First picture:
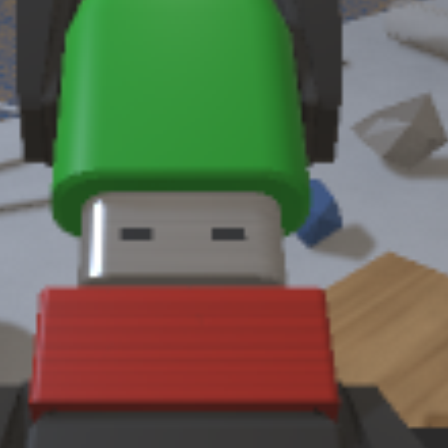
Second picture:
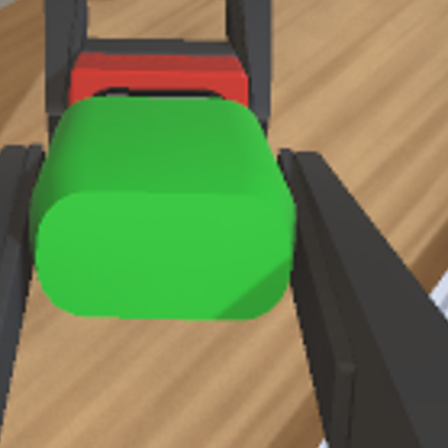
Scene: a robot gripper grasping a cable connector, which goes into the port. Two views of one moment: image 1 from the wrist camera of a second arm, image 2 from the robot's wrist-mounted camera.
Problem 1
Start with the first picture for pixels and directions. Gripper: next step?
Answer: It's lined up and straight, so push it straight in.
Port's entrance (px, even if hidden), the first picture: [181, 321]
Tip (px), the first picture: [182, 298]
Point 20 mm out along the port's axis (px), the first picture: [179, 146]
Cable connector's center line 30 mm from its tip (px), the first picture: [178, 59]
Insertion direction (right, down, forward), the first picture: [0.00, 0.72, -0.70]
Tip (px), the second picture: [157, 123]
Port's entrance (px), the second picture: [158, 118]
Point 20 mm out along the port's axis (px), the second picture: [160, 172]
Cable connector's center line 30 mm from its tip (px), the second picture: [161, 220]
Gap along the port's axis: 2.4 mm
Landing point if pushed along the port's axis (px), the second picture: [157, 118]
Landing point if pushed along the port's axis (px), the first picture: [182, 321]
